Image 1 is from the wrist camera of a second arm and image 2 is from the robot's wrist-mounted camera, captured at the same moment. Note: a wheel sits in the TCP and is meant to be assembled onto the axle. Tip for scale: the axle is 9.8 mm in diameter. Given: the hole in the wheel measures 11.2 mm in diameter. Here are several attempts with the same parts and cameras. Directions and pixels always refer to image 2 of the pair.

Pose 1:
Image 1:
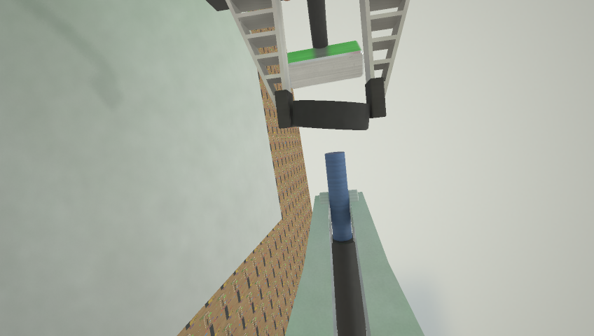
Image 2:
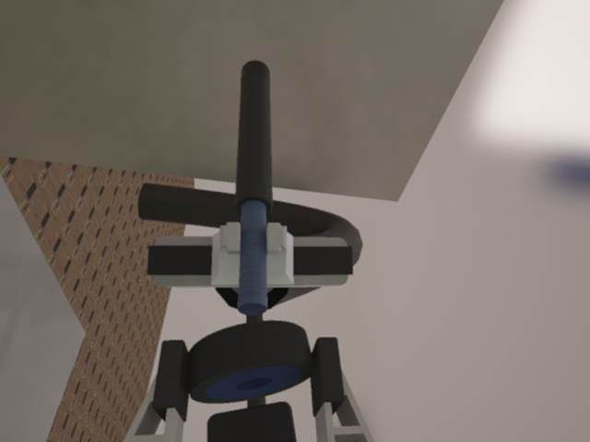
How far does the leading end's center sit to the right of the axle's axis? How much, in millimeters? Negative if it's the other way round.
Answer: -1.2

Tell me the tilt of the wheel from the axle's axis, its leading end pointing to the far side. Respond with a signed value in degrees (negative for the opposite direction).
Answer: 0

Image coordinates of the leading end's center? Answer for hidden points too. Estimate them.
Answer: (248, 344)

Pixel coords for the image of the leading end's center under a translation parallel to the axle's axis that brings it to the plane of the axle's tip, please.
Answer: (249, 307)

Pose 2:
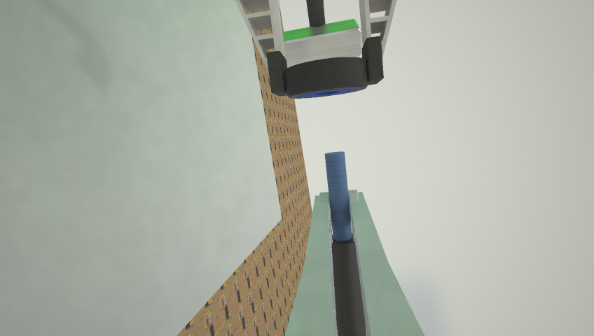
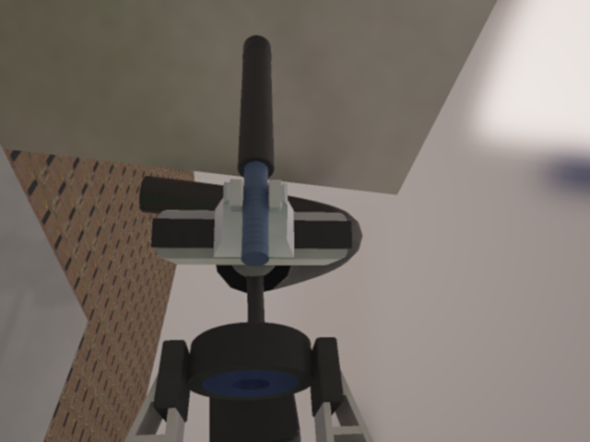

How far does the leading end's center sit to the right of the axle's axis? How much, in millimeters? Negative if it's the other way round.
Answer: -0.8

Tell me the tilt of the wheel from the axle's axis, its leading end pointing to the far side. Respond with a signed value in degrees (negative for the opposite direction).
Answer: 0

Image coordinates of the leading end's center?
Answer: (251, 344)

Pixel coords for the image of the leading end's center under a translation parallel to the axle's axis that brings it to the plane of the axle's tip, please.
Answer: (252, 265)

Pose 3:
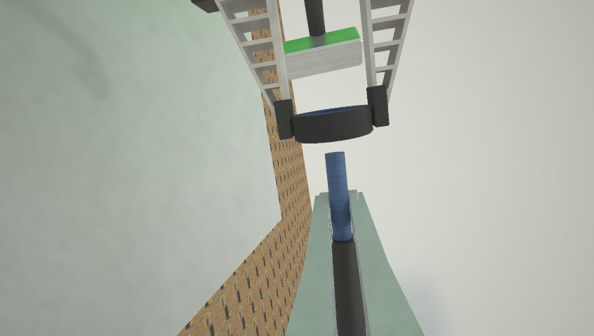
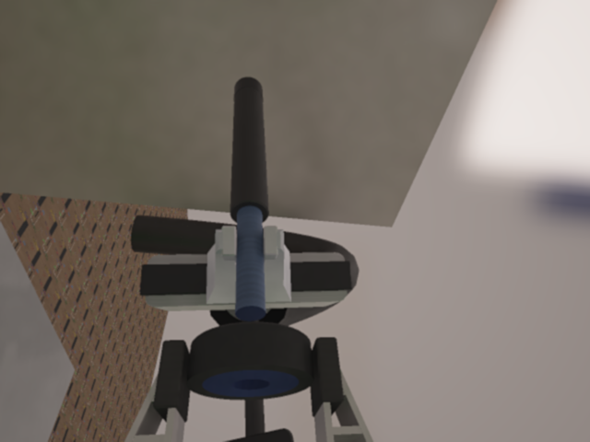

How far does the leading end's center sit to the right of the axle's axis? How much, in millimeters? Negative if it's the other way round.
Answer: 0.3

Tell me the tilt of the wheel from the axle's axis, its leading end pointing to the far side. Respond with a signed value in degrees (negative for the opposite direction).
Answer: -5

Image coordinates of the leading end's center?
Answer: (251, 344)

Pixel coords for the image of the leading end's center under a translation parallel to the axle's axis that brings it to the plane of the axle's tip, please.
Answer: (251, 319)

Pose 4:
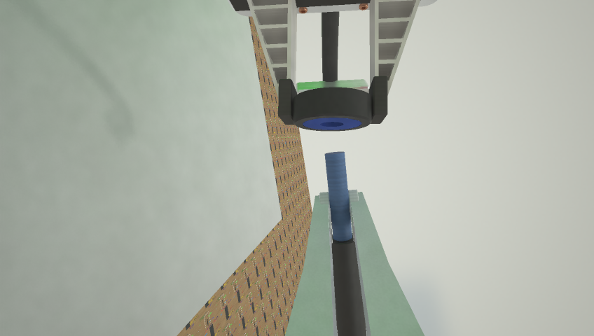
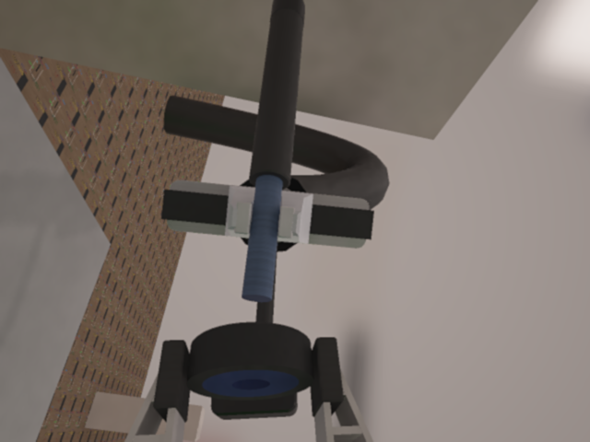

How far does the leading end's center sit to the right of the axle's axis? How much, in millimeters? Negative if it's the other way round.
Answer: 0.1

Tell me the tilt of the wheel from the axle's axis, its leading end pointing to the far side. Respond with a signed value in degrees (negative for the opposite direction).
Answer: 13

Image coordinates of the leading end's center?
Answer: (251, 344)

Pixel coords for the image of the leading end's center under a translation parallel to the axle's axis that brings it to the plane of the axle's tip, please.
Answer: (256, 300)

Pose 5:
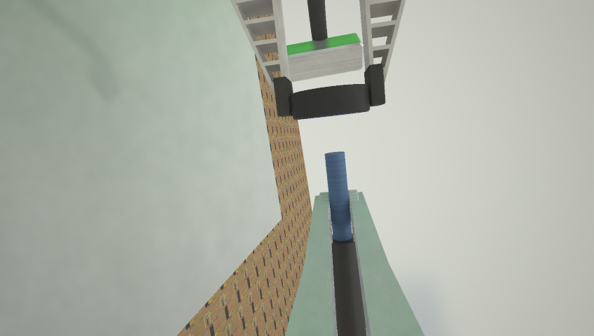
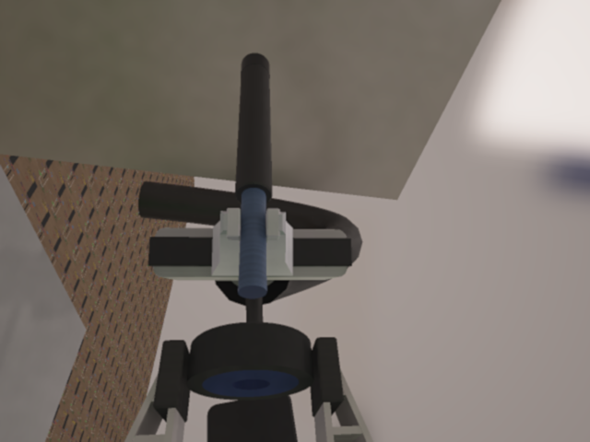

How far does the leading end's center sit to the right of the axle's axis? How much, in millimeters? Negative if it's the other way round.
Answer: 0.0

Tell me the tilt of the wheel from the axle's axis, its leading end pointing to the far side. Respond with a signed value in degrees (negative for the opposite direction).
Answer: 0

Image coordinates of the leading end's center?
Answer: (251, 344)

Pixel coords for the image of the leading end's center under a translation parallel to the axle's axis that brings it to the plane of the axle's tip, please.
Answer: (252, 292)

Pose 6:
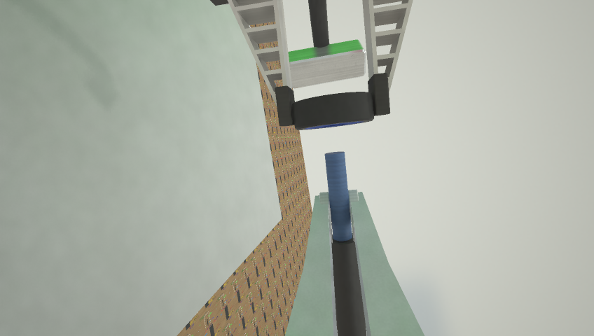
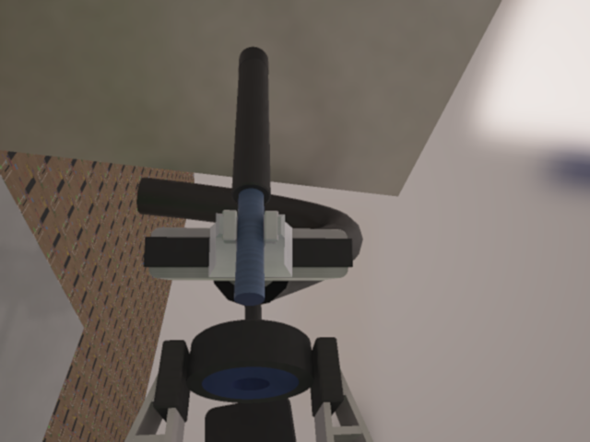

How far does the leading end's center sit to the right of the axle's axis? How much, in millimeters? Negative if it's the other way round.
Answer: 1.0

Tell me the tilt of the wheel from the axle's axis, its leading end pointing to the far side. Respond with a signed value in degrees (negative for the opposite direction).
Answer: 4

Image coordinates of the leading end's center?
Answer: (251, 345)

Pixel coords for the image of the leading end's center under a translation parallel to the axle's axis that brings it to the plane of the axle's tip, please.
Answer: (252, 305)
